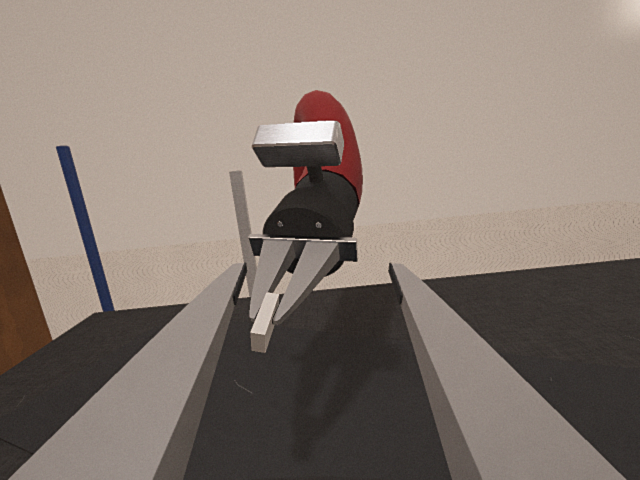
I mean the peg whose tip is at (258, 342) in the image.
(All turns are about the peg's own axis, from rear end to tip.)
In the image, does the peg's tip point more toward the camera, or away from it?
toward
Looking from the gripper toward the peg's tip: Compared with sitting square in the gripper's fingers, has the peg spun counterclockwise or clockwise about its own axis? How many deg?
counterclockwise, 11.2 deg
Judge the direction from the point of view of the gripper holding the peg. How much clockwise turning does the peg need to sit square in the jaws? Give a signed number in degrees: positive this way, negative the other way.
11.2
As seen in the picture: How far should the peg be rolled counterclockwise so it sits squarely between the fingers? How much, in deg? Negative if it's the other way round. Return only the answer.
11.2
